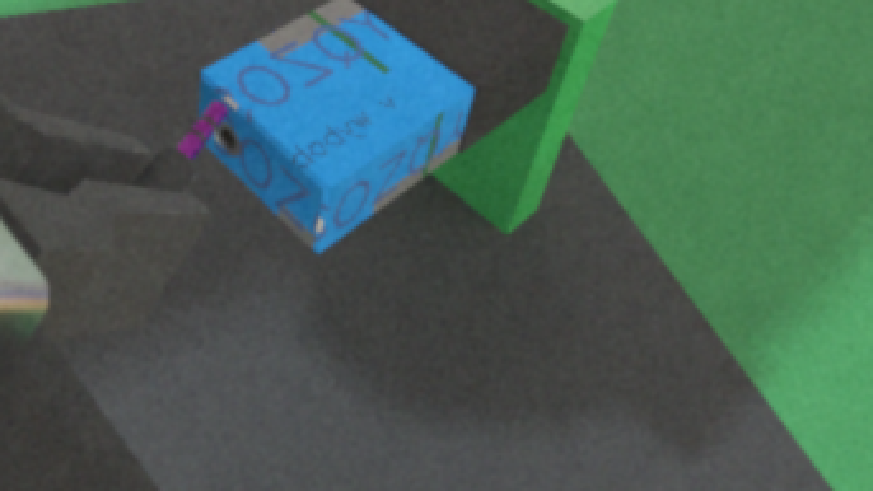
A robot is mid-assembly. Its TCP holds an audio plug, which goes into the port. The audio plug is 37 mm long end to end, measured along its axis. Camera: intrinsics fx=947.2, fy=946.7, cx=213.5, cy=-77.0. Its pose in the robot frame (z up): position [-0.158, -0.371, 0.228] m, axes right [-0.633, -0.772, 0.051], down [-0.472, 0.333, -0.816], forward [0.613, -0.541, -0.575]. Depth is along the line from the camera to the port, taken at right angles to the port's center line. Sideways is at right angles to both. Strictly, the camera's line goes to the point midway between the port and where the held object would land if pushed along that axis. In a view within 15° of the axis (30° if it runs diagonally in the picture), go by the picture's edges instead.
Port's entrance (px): [228, 138]
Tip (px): [221, 106]
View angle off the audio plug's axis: 56°
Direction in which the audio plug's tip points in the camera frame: [0.52, -0.53, 0.67]
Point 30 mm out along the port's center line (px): [89, 221]
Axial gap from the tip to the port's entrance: 2.1 mm
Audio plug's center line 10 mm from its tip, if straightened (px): [175, 132]
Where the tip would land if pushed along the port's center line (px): [230, 101]
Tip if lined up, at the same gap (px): [219, 143]
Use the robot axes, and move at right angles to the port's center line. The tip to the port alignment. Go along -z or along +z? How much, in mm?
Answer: 9.2 mm -z
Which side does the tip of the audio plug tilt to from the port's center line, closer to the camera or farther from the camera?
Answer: Farther
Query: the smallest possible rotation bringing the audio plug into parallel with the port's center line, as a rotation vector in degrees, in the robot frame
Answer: [5, 0, -19]
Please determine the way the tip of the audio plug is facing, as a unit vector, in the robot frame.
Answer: [0.33, -0.94, 0.08]
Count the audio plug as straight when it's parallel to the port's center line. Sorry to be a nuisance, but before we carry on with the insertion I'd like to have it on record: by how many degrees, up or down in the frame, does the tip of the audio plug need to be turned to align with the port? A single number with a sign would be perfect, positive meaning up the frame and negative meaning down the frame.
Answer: -19°
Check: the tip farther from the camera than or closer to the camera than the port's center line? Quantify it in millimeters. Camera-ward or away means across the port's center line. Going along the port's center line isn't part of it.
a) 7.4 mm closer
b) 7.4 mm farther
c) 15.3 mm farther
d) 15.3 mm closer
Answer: a
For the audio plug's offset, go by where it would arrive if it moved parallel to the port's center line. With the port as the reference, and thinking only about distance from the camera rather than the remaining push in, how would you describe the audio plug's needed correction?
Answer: Further from the camera
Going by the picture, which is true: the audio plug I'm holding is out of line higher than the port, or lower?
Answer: higher
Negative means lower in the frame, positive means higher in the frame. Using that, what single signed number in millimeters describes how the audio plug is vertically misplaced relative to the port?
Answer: +5.4 mm
